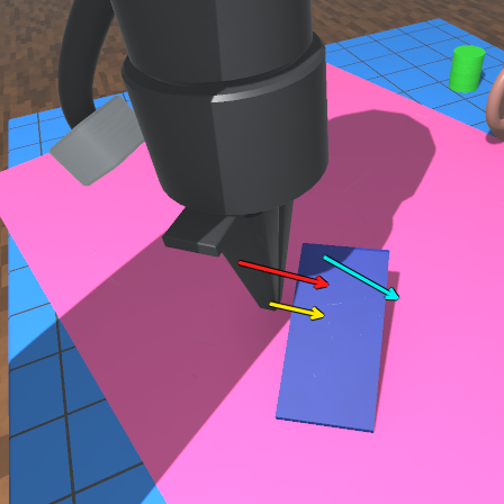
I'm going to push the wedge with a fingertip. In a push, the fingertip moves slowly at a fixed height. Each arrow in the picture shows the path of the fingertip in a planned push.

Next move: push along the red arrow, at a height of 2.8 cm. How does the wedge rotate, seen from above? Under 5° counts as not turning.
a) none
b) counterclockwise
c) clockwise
c
